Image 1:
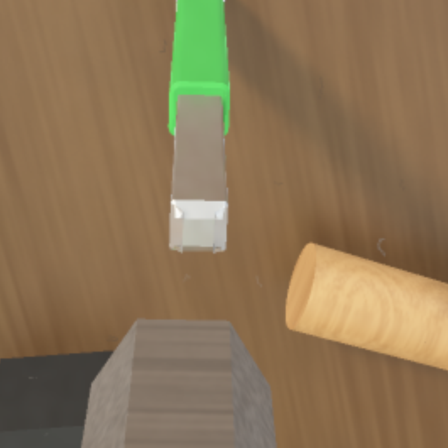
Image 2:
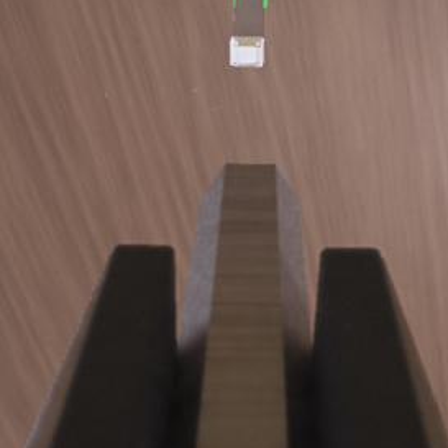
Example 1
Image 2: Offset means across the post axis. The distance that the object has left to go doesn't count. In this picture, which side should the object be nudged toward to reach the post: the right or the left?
It should be nudged toward the left.
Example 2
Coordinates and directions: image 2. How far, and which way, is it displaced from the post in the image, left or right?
1.4 mm right
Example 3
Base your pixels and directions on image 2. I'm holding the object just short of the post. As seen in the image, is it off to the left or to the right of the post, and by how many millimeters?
To the right, 1.4 mm
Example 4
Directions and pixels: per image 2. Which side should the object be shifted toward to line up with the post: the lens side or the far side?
the lens side
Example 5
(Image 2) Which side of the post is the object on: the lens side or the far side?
the far side
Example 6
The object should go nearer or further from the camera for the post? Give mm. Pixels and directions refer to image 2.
Nearer, 5.7 mm.
